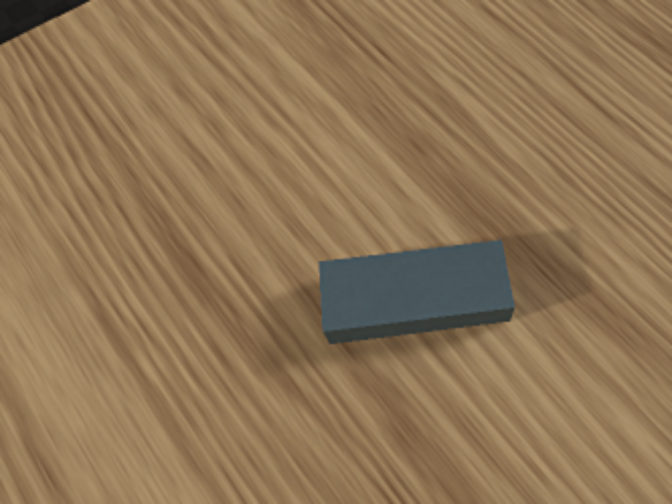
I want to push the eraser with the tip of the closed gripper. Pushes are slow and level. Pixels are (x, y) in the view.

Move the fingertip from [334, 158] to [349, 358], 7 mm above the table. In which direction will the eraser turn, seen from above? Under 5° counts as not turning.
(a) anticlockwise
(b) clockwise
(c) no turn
a
